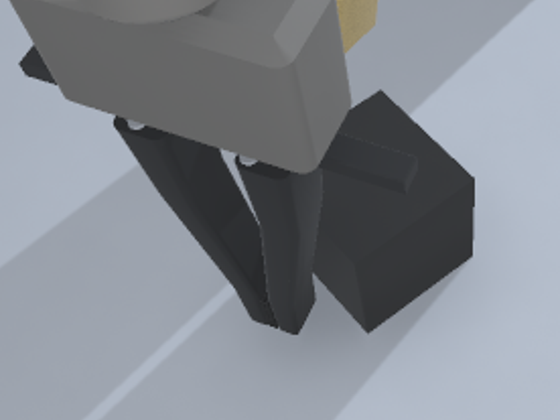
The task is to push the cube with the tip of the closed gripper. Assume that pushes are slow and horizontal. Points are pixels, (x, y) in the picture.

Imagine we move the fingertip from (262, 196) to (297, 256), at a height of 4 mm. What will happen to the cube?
It slides, and turns counterclockwise by about 35° (seen from above).
